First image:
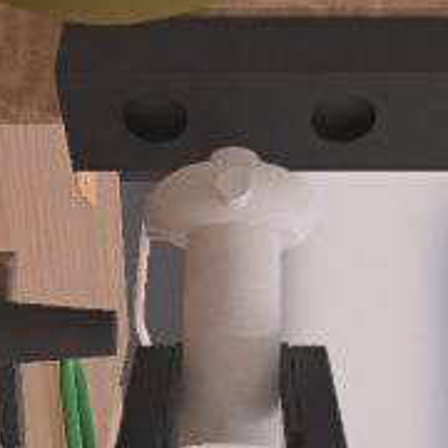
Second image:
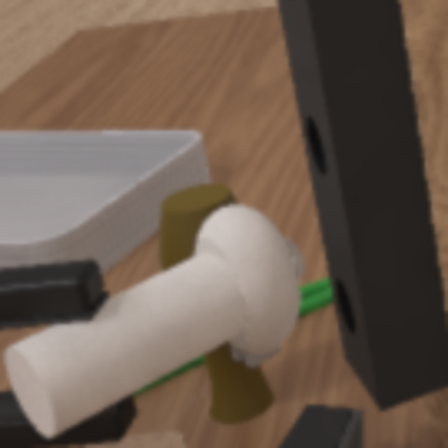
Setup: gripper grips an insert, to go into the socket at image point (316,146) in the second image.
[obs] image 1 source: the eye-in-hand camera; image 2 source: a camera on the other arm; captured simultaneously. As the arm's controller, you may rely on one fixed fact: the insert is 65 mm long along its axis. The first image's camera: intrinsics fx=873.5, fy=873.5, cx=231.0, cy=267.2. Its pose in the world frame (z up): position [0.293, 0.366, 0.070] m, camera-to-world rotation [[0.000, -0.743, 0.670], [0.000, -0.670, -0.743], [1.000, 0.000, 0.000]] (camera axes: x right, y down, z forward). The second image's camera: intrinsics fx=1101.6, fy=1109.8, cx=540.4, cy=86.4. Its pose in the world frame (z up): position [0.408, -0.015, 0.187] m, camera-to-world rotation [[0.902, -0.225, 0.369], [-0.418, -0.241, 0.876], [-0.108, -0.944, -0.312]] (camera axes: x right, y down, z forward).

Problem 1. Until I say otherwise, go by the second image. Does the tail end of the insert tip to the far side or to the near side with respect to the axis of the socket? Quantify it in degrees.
Near side, 19 degrees
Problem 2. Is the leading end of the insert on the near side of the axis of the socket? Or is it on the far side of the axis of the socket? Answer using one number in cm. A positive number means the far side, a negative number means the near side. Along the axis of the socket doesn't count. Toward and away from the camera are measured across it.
0.8
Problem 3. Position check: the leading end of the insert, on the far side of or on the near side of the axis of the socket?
Far side
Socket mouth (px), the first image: (343, 118)
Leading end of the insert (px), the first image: (234, 157)
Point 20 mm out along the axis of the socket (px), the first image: (351, 179)
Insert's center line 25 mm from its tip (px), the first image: (232, 261)
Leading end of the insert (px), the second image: (291, 257)
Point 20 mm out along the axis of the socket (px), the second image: (234, 167)
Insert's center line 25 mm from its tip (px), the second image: (202, 303)
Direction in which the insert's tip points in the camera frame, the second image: [0.66, -0.31, 0.68]
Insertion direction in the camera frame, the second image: [0.89, -0.23, 0.40]
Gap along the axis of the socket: 1.1 cm
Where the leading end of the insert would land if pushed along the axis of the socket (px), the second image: (335, 244)
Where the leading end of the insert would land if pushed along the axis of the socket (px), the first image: (233, 124)
